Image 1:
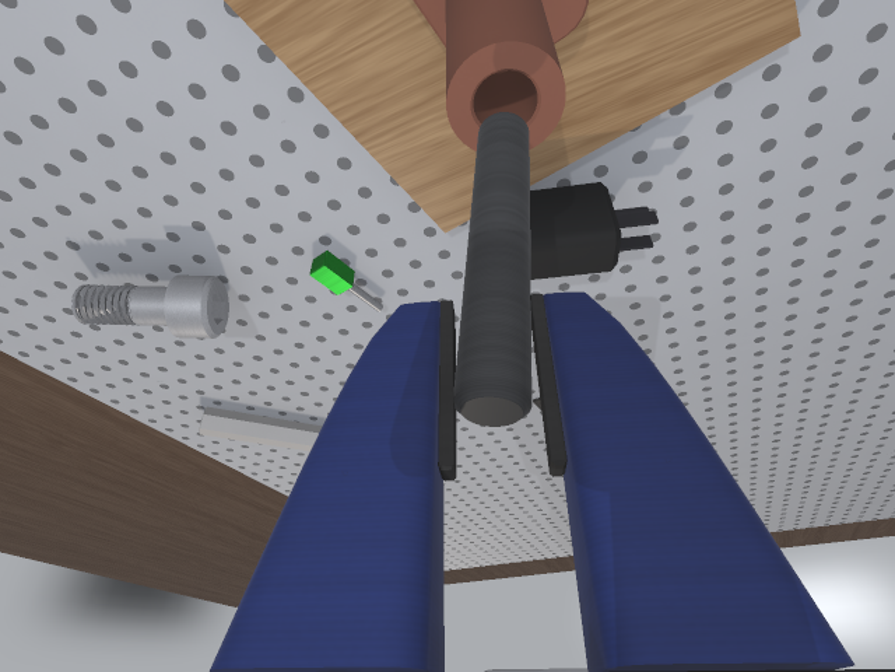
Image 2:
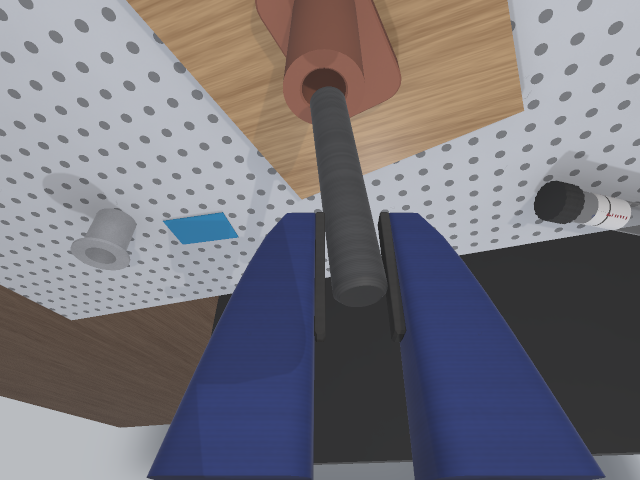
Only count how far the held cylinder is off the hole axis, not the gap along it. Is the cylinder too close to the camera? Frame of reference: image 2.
Yes.
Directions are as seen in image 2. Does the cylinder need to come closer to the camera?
No.
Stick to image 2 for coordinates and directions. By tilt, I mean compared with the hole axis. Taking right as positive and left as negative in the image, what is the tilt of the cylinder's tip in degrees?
-5°
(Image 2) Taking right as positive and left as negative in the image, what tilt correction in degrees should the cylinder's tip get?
5°
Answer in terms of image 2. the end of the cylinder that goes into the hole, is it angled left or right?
left
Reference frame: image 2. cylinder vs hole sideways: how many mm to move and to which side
1 mm, left
